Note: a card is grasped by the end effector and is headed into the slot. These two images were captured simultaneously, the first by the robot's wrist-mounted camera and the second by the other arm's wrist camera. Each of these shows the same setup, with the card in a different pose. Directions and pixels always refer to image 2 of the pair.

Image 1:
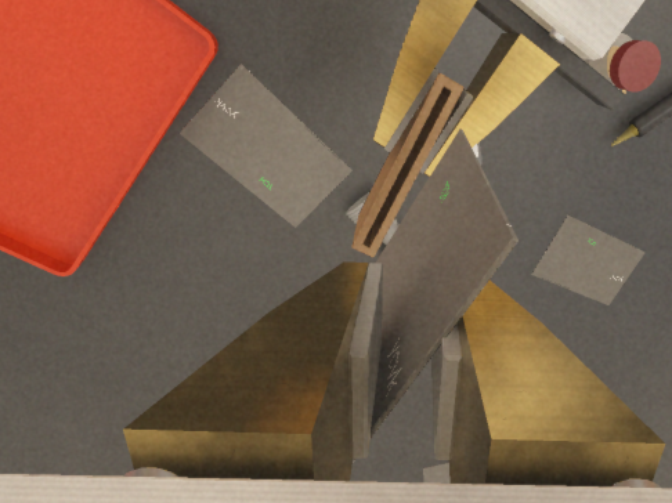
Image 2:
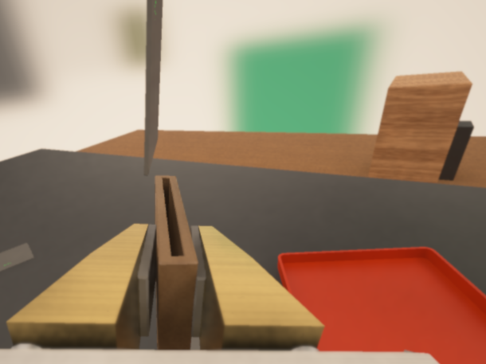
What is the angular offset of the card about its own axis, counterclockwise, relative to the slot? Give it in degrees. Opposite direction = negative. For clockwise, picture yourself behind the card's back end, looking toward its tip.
-3.4
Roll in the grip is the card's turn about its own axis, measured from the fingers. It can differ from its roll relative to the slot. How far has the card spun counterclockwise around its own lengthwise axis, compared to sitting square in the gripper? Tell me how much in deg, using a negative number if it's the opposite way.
-28.8
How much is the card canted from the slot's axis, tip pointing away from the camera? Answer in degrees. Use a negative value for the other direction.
-2.3
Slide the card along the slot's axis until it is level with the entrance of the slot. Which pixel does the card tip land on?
[153, 197]

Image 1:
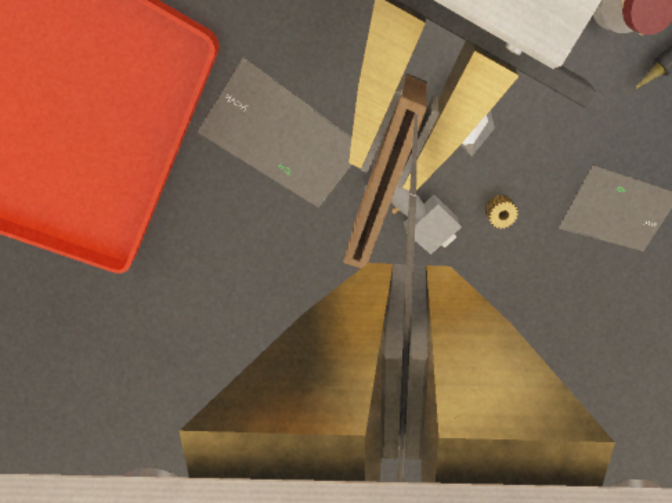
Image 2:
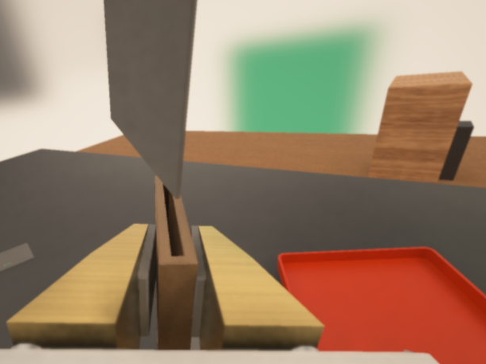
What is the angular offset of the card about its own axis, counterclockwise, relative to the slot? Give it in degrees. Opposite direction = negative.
18.2
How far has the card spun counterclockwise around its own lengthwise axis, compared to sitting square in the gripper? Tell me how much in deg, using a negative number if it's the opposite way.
0.0
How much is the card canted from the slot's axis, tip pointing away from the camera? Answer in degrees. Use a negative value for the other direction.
7.0
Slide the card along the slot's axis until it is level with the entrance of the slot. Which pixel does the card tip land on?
[137, 213]

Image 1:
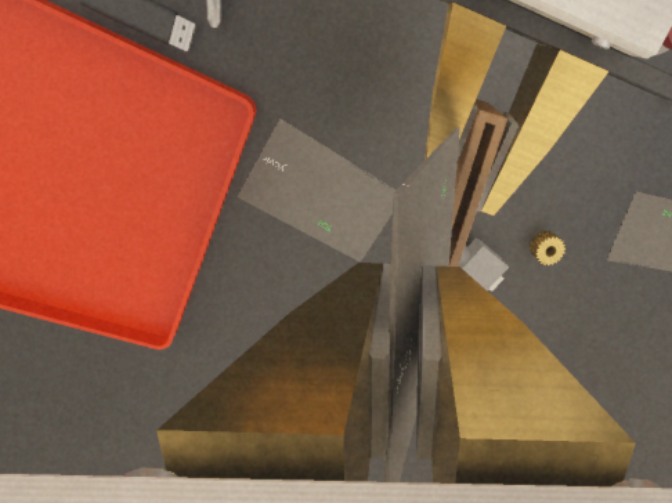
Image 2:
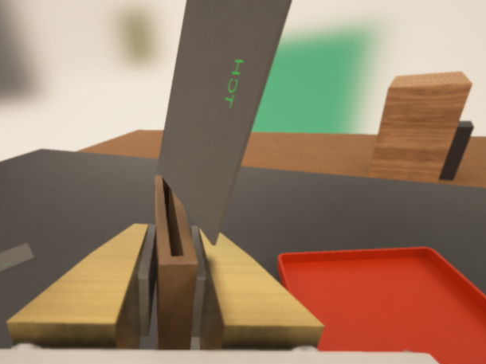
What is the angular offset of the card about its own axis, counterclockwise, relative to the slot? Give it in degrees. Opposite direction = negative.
12.5
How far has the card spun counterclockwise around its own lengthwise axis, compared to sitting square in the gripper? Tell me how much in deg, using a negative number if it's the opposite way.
-0.2
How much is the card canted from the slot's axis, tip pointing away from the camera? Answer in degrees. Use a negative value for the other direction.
-0.3
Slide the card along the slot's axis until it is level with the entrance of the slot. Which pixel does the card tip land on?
[178, 203]

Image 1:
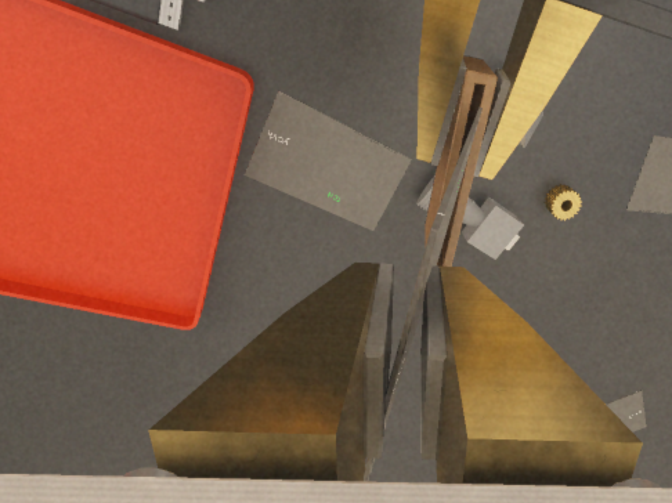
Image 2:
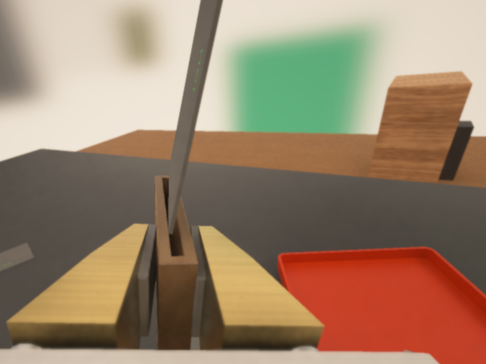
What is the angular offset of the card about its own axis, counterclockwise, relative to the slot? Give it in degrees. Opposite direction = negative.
-3.2
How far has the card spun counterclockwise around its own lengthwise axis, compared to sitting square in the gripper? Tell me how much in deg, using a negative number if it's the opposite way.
-10.9
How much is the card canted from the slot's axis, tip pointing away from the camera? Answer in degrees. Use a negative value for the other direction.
-0.5
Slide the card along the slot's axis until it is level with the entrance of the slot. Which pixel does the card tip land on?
[169, 200]

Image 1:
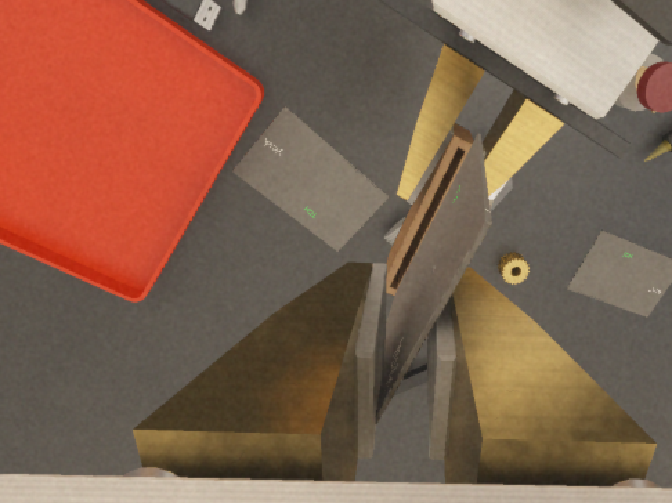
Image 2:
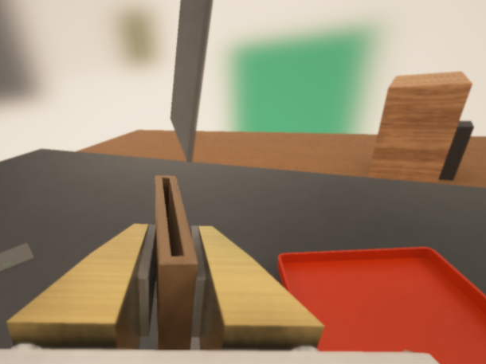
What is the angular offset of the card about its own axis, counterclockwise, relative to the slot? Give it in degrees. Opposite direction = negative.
-0.8
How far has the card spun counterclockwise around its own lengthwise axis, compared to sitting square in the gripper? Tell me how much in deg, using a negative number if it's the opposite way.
-23.0
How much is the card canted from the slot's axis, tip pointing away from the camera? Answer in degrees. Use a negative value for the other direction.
-0.6
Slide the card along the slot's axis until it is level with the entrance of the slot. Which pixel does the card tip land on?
[174, 219]

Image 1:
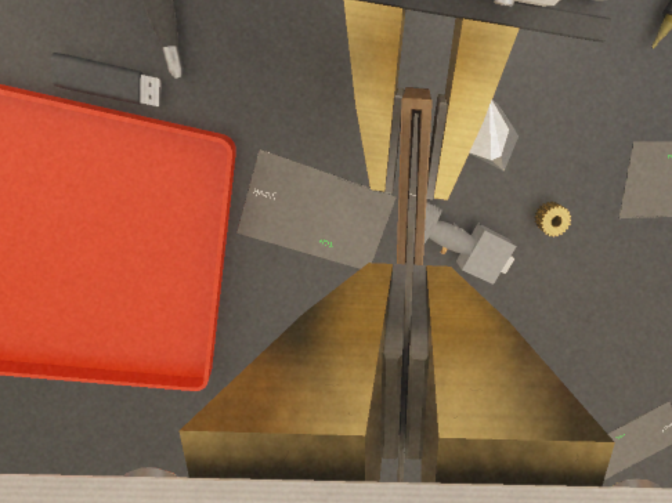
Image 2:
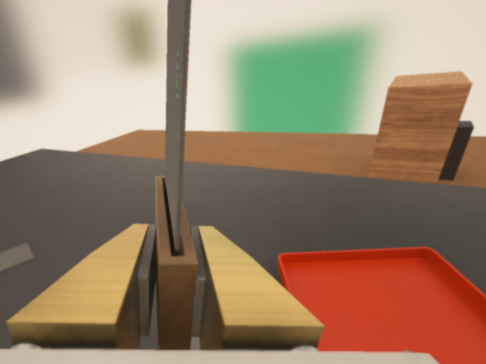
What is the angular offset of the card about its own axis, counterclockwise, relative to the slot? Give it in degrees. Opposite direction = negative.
0.0
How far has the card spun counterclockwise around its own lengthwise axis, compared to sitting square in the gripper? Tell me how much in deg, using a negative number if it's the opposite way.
0.0
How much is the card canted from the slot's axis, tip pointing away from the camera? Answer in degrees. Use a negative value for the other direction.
0.0
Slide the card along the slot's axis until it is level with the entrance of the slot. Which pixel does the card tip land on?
[170, 205]
